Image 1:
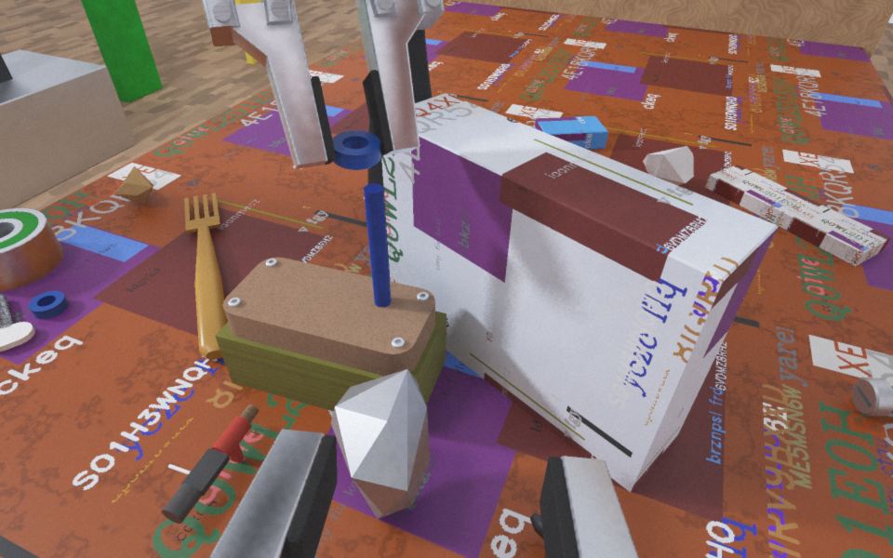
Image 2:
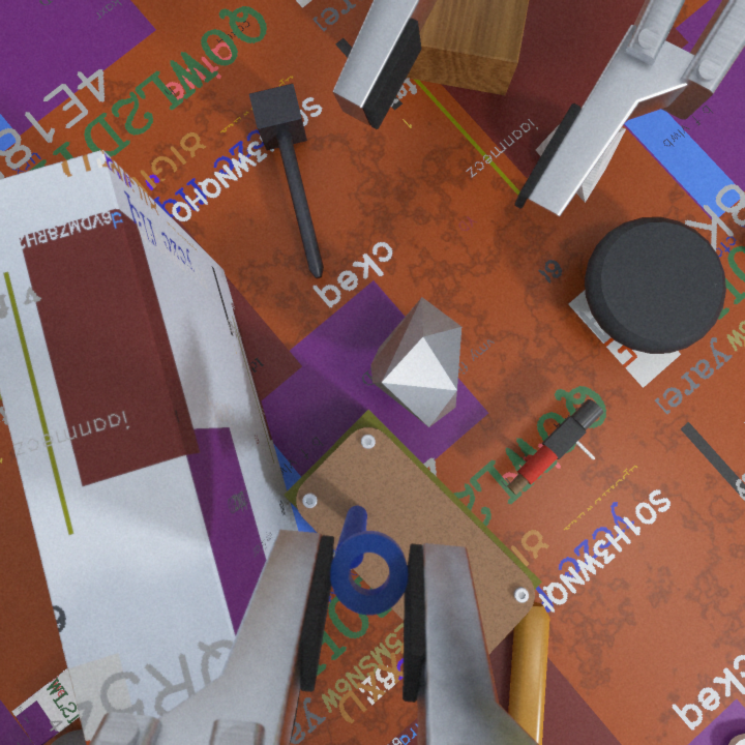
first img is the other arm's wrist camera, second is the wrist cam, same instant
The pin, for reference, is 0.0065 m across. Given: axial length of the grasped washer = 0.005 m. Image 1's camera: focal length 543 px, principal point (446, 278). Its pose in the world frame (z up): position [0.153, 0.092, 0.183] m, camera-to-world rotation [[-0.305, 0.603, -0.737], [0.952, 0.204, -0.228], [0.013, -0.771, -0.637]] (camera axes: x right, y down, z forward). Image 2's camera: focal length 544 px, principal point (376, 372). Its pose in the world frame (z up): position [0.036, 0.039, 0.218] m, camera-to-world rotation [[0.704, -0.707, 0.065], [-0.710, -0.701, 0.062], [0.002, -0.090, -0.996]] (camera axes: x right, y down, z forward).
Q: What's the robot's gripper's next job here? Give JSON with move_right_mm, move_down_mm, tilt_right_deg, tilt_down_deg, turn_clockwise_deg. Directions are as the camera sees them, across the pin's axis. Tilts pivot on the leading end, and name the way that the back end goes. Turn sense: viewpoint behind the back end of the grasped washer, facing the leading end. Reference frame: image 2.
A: {"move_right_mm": -4.7, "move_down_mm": 0.1, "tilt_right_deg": 1, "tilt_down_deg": 4, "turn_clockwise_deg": 0}
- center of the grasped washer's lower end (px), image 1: (356, 157)
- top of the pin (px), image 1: (373, 188)
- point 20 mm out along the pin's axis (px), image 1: (368, 131)
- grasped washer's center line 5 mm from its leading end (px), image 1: (355, 143)
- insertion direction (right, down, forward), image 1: [-0.01, 0.77, 0.64]
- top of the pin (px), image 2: (349, 554)
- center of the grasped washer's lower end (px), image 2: (369, 568)
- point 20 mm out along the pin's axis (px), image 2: (344, 580)
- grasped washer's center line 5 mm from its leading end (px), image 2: (369, 573)
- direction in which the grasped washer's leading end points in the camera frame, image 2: [0.01, 0.16, 0.99]
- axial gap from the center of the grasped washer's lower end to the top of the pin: 12.2 mm
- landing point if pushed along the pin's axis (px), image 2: (370, 554)
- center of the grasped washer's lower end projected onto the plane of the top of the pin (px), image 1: (360, 191)
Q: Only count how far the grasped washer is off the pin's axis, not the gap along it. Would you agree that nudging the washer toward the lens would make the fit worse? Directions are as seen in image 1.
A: Yes
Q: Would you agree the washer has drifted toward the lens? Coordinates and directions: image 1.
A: Yes
